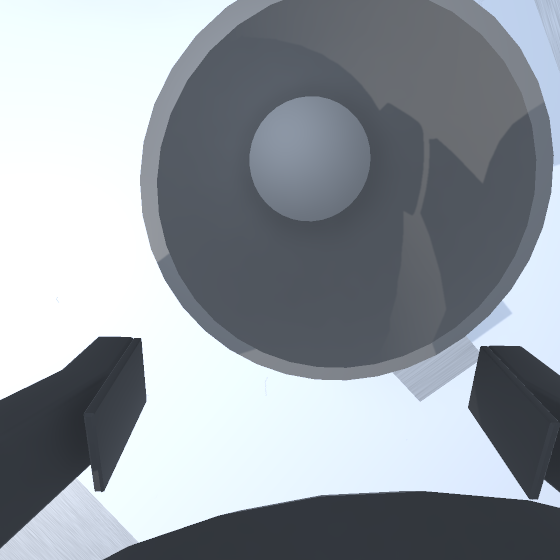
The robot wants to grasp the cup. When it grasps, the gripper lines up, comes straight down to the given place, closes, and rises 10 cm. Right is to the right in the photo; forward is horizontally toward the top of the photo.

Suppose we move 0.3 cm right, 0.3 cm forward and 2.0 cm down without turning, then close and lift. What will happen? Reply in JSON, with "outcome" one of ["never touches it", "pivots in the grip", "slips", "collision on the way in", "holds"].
{"outcome": "slips"}

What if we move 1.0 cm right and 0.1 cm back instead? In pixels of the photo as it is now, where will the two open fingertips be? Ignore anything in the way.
[182, 373] and [509, 381]

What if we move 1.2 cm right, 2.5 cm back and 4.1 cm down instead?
[218, 369] and [448, 374]

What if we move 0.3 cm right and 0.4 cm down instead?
[160, 362] and [478, 369]
